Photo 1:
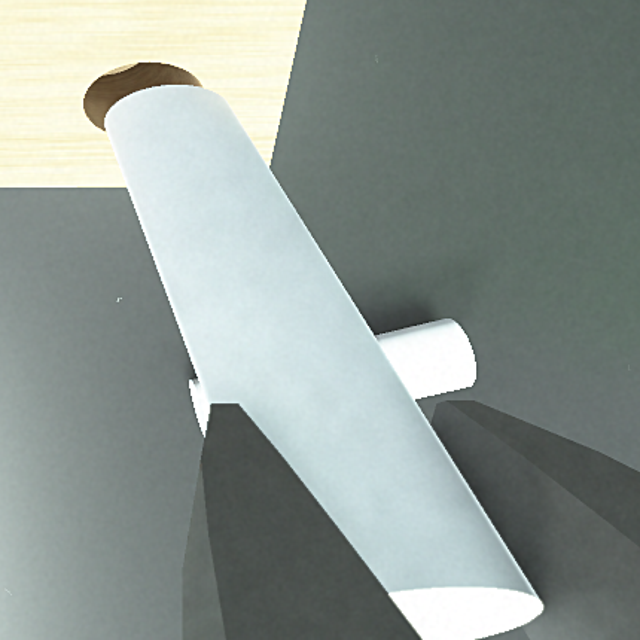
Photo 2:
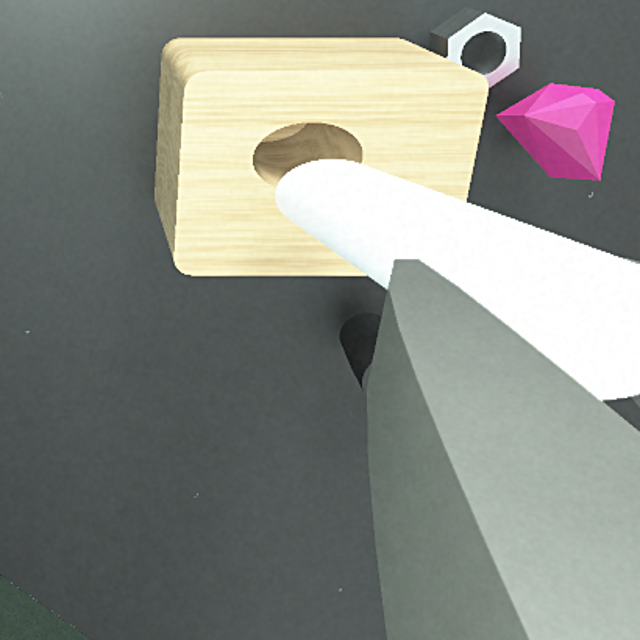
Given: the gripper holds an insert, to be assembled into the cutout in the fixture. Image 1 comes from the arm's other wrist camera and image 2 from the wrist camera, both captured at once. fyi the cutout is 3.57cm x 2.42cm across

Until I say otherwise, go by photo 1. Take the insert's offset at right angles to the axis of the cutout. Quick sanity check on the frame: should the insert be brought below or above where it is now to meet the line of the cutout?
Below

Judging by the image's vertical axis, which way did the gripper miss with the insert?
Up

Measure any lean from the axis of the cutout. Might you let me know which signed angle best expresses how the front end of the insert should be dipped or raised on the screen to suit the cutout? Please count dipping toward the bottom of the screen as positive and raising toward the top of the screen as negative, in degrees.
+12°
